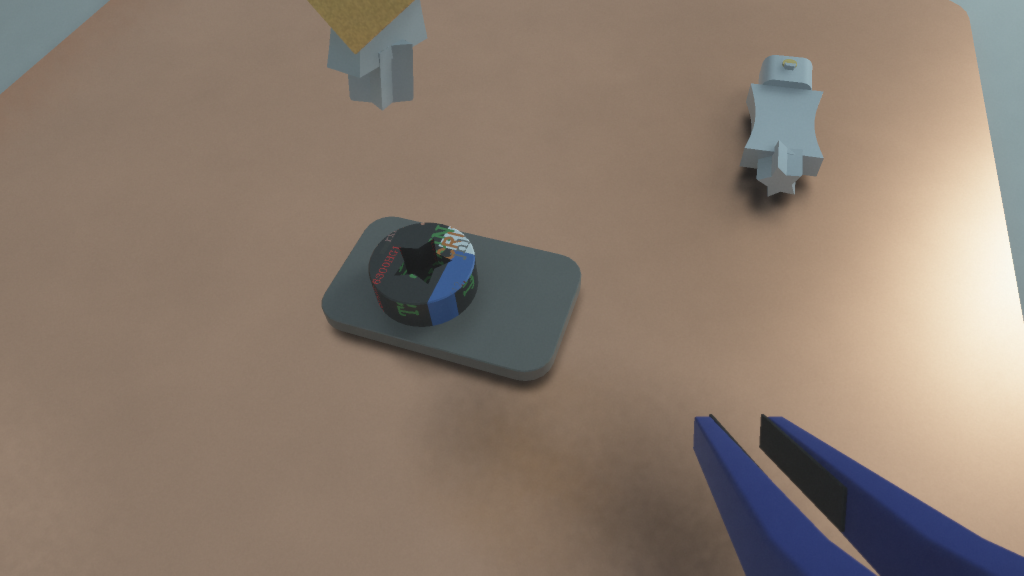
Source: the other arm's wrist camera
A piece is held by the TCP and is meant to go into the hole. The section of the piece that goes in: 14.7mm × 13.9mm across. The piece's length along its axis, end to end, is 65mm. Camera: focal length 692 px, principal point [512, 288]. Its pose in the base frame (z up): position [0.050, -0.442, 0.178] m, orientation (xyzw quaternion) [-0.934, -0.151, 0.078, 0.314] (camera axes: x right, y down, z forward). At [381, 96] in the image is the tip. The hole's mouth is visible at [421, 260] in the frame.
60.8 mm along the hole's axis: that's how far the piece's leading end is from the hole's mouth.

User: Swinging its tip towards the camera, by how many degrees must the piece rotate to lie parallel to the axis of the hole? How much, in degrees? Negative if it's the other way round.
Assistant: -8.5
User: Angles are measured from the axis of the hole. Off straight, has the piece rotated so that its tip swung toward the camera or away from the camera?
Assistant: Toward the camera
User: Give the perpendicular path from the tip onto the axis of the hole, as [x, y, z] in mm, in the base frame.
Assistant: [-0.1, 0.0, 0.0]
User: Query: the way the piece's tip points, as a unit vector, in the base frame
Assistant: [-0.06, -0.22, -0.97]
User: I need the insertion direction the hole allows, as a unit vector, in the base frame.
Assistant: [0.00, 0.00, -1.00]
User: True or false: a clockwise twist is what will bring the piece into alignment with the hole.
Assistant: False
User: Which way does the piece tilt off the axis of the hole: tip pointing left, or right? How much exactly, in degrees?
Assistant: Left, 9.8°
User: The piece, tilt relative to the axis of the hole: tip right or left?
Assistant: Left
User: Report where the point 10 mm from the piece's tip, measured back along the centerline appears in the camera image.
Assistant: [379, 55]
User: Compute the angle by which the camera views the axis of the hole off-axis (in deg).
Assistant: 41.1°
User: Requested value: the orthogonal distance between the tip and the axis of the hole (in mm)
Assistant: 0.1 mm
